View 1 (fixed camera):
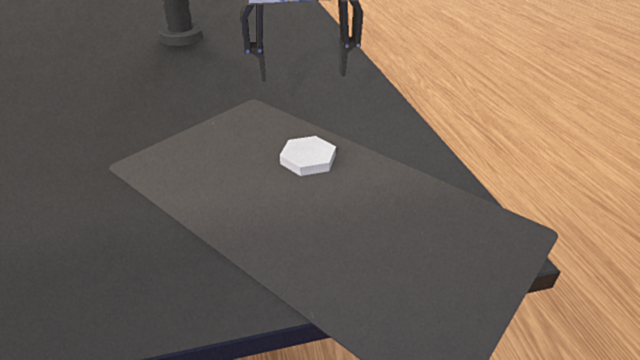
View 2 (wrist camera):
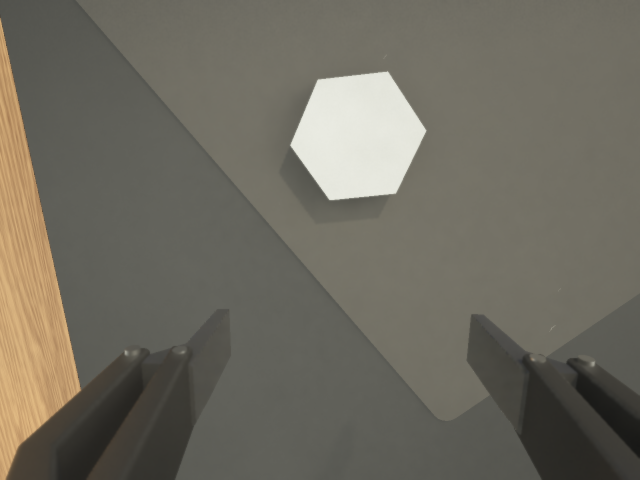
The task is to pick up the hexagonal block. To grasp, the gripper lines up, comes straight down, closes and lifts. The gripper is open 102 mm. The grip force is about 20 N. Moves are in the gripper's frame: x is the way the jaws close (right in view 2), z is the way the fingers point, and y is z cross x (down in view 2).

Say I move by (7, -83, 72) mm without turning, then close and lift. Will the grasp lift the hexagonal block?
Yes.

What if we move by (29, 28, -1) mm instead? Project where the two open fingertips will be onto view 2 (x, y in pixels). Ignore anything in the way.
(298, 394) and (530, 400)

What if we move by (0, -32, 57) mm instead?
(253, 234) and (437, 238)

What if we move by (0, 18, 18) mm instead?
(241, 351) and (452, 356)

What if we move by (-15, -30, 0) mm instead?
(191, 265) and (438, 270)
